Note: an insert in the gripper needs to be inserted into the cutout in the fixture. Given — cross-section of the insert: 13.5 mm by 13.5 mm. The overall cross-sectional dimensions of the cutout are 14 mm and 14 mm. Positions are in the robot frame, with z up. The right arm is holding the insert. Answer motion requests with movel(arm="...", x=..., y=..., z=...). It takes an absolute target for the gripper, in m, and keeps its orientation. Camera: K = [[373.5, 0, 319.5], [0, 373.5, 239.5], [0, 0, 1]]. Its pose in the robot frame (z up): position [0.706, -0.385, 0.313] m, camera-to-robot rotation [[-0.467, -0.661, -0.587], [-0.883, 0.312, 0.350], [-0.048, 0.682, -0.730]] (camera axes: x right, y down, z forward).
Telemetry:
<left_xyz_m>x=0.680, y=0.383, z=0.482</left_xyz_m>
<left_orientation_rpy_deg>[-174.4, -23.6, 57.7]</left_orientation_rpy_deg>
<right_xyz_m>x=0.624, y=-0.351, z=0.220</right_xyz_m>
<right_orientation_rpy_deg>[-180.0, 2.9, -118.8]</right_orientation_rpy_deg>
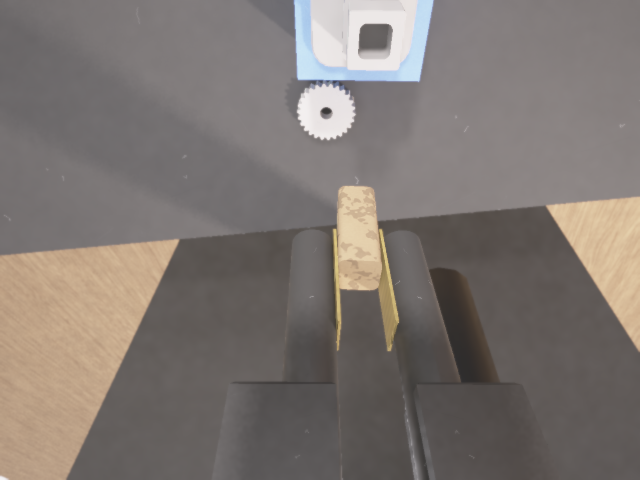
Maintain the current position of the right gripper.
movel(arm="right", x=0.624, y=-0.351, z=0.220)
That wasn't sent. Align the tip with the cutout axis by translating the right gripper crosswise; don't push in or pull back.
movel(arm="right", x=0.656, y=-0.376, z=0.220)
